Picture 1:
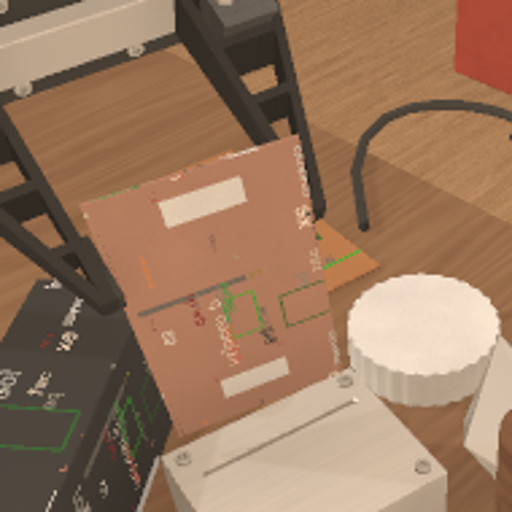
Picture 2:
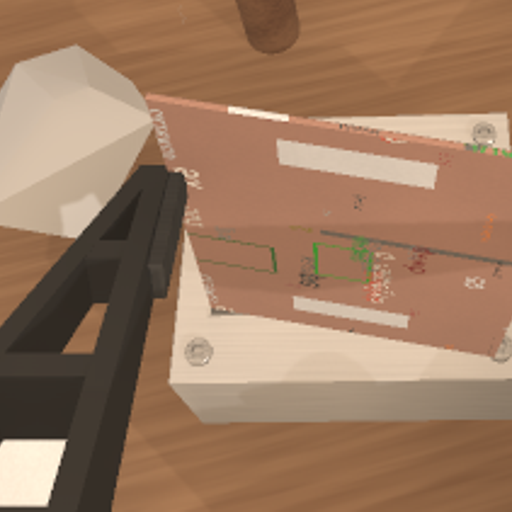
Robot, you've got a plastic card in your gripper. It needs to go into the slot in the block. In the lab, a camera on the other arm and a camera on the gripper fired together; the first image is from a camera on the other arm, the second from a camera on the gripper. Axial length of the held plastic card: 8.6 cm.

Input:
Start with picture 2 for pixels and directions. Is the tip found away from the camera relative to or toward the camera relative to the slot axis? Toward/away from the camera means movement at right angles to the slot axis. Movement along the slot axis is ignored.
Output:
toward
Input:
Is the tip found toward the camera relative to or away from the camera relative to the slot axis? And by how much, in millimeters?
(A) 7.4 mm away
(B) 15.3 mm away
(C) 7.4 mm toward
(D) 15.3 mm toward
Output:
C
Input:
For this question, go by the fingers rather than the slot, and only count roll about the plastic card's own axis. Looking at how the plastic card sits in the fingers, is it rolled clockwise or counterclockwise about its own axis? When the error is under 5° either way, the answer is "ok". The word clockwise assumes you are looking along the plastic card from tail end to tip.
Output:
clockwise
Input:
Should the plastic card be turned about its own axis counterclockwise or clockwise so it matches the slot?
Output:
counterclockwise
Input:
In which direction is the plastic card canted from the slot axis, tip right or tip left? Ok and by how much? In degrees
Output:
left, 5°
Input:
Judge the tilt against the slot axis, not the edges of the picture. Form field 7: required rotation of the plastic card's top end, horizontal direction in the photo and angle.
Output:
Left, 5°
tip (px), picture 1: (262, 403)
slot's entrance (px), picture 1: (281, 435)
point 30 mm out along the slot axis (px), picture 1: (271, 367)
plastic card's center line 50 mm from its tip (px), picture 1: (226, 283)
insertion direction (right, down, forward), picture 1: [-0.01, 0.66, 0.75]
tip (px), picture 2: (351, 330)
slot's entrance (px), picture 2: (346, 306)
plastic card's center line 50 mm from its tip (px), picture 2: (355, 235)
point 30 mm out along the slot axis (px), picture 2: (333, 255)
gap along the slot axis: 9.4 mm
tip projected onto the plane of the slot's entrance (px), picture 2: (355, 344)
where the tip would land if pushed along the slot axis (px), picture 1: (265, 423)
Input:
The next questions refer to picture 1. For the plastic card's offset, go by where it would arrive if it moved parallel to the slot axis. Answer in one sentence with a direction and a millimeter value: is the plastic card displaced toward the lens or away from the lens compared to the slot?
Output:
It is displaced 5.9 mm away from the lens.
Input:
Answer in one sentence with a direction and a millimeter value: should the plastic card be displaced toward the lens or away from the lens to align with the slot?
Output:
It should be displaced 5.9 mm toward the lens.
